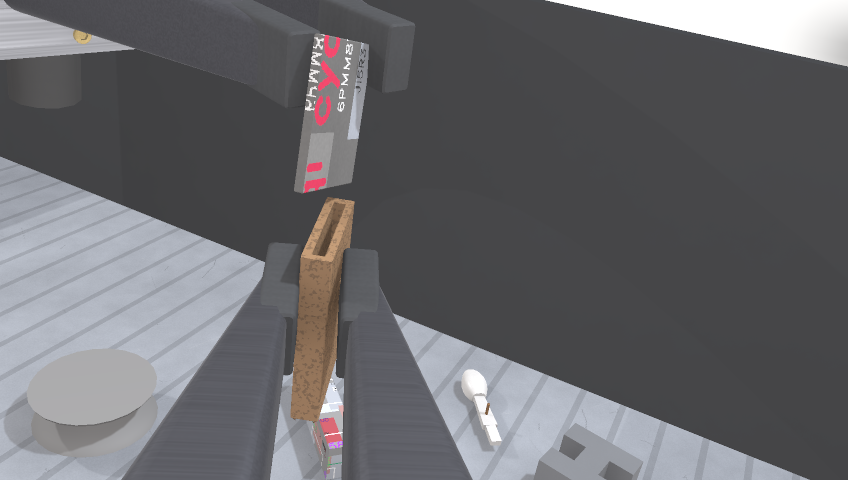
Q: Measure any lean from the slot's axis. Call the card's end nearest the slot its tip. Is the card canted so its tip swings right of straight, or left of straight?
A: Left
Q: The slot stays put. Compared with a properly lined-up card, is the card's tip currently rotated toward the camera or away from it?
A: The tip is rotated 16° toward the camera.
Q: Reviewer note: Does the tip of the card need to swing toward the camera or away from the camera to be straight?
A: The tip needs to swing 16° away from the camera.
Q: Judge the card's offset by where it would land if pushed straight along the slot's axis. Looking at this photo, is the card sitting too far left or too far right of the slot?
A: It's sitting too far left.
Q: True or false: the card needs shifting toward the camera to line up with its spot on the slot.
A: True
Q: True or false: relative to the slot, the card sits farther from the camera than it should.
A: True
